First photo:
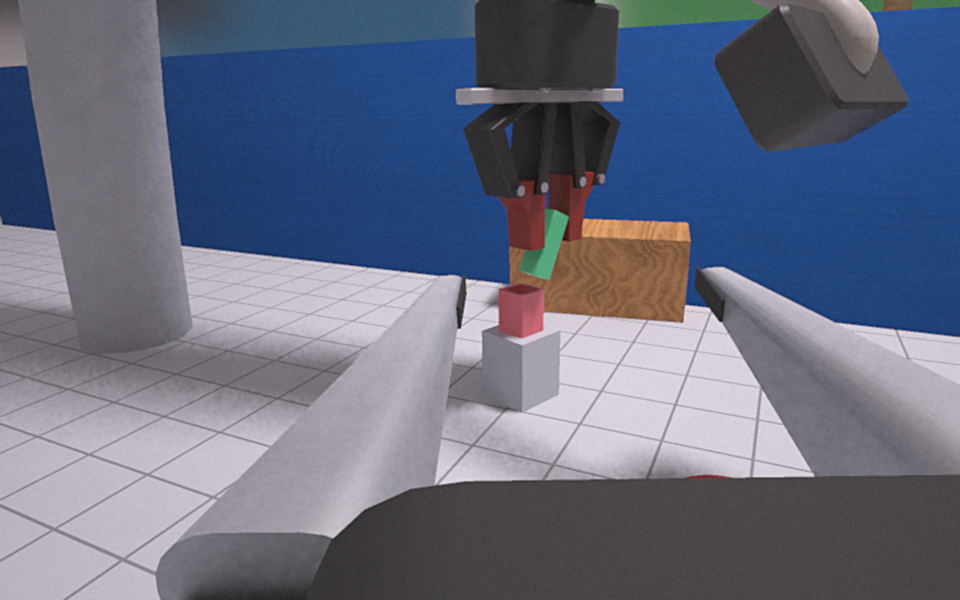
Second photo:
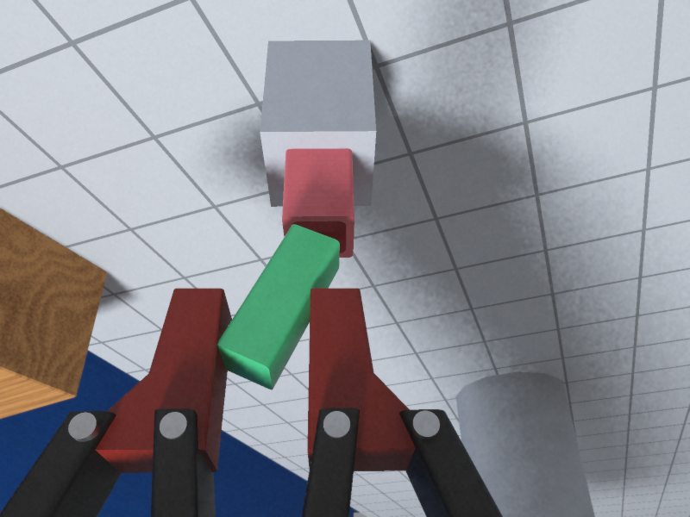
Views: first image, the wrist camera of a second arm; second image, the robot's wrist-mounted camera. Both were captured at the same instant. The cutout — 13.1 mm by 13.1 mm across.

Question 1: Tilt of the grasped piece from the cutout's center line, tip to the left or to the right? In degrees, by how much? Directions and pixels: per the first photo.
17 degrees left

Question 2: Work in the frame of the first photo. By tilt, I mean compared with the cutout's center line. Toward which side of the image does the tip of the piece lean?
Left
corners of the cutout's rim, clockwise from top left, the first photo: (502, 289), (520, 284), (539, 289), (521, 294)
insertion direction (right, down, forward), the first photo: [0.01, 0.96, 0.29]
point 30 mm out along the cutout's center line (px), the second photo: (317, 351)

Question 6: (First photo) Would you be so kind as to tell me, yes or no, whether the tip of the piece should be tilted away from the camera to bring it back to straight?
Yes

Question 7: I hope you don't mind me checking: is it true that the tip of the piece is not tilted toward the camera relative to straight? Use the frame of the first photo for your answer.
No
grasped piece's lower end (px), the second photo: (315, 247)
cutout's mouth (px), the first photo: (521, 289)

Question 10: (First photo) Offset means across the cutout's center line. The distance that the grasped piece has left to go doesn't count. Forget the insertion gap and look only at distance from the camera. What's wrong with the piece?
Too close to the camera.

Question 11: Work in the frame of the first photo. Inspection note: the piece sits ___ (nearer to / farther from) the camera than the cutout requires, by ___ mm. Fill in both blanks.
Nearer to, 5.2 mm
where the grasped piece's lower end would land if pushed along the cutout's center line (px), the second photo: (316, 217)
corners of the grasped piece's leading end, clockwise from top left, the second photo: (291, 222), (339, 240), (339, 270), (293, 253)

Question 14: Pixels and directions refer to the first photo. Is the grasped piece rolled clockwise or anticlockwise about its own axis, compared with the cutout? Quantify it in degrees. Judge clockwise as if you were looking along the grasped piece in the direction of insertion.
1 degree clockwise
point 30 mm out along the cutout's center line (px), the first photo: (521, 229)
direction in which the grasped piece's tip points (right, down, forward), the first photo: [-0.30, 0.96, -0.01]
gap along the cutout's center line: 8.6 mm
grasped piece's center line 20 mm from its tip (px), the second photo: (273, 319)
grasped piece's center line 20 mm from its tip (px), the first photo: (546, 235)
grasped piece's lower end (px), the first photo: (534, 275)
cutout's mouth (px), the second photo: (319, 238)
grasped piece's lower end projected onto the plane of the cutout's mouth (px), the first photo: (533, 292)

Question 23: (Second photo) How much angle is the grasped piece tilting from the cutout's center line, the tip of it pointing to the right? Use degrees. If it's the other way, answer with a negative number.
25

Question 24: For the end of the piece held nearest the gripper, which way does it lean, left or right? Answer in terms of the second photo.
left
